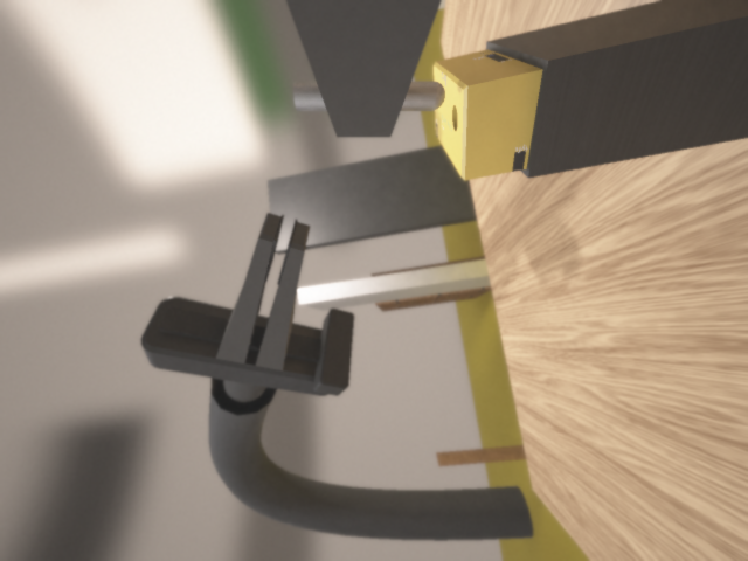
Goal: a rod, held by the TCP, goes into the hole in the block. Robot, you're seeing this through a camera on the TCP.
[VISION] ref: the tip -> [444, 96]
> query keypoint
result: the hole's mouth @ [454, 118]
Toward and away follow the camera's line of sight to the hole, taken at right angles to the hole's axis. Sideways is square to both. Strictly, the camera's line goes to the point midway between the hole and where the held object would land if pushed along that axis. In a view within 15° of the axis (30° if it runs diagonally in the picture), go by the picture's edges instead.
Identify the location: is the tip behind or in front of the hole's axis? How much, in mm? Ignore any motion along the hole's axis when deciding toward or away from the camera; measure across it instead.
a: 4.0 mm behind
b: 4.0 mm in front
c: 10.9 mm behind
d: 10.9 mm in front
d

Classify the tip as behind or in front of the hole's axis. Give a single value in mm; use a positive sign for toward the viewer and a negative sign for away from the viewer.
+10.9

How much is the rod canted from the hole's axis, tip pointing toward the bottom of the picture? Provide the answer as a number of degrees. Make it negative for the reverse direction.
+10.8

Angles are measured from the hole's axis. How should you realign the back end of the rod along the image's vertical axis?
Tilt it down

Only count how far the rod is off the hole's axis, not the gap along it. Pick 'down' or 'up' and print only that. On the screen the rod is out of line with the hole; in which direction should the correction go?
down

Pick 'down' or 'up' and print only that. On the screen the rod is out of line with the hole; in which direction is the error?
up
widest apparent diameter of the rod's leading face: 14 px
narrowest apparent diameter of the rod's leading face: 3 px
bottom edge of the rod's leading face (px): [444, 103]
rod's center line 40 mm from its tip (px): [319, 96]
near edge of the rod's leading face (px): [446, 95]
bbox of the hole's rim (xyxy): [452, 104, 457, 131]
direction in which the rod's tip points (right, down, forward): [1.00, 0.00, 0.00]

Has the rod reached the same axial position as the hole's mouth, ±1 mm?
no
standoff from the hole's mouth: 5.3 mm
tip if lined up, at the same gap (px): [440, 121]
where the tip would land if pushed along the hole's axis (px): [461, 92]
